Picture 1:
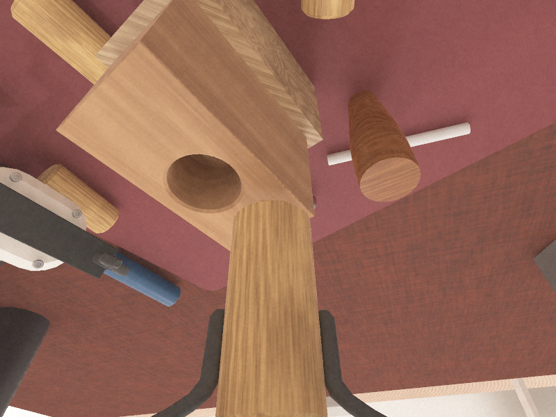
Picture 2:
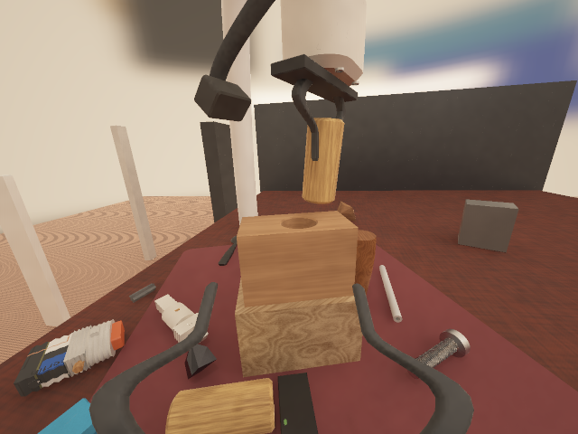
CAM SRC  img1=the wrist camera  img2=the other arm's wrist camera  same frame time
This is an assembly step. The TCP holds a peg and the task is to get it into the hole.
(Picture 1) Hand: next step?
Swing the peg's tail end 5 degrees nearer to the camera, pivoting on its tip. Move the peg 24.4 mm to the left and 0.7 mm nearer to the camera. Then push it straight in.

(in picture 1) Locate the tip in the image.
(271,220)

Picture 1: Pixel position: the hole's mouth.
(204,186)

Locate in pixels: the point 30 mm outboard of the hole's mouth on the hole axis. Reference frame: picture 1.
(187,255)

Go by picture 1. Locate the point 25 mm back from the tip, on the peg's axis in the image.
(271,289)

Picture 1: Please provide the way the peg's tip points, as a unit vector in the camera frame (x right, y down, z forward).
[-0.01, -0.79, 0.62]

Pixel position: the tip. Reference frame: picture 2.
(318,200)

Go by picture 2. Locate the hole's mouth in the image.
(298,222)

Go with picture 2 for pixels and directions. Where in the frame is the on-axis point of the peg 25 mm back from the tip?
(321,168)

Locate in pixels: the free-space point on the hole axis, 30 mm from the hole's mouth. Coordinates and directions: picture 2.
(297,181)

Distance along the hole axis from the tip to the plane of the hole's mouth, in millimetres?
11.7 mm

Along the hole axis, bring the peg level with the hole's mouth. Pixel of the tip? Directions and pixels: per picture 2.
(318,214)

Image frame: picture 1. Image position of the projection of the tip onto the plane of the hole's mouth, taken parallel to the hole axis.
(272,196)
